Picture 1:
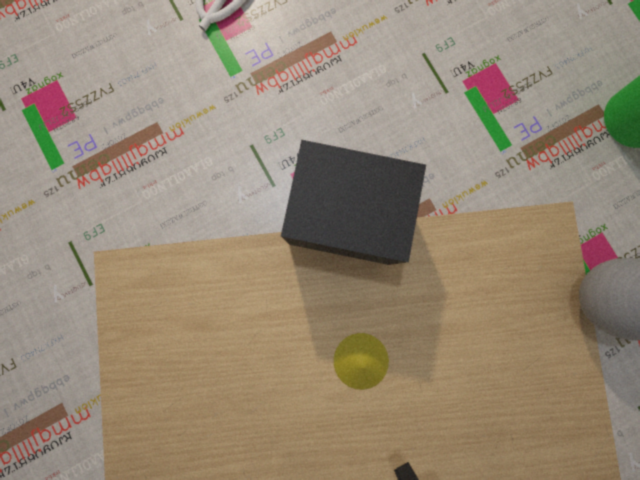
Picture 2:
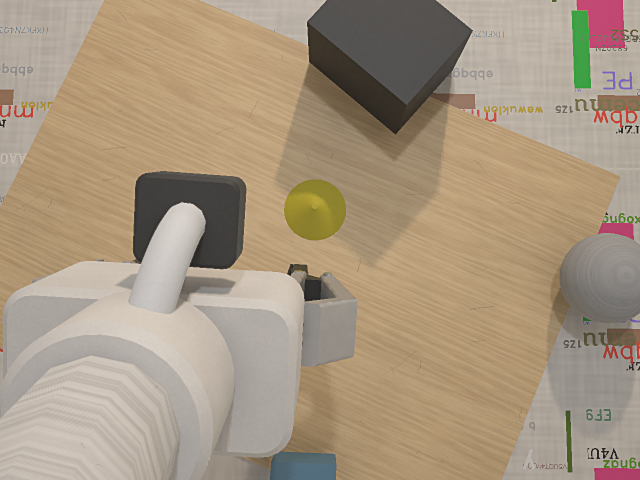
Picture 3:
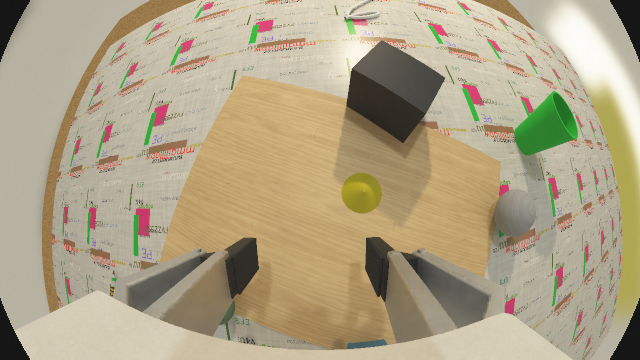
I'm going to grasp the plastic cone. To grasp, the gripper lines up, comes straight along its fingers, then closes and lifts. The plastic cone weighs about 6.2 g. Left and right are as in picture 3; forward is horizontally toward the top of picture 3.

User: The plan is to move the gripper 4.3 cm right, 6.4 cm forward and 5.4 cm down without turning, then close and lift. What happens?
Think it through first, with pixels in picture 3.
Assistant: Open fingertips: [320, 183] and [394, 181]
Their height above the table: 1.1 cm
Way in: clear.
The fingers overlap it by 0.5 cm from their tips.
They meet a corner or a slope.
That's too steep for friction to hold.
Answer: It slips out of the fingers as they lift.
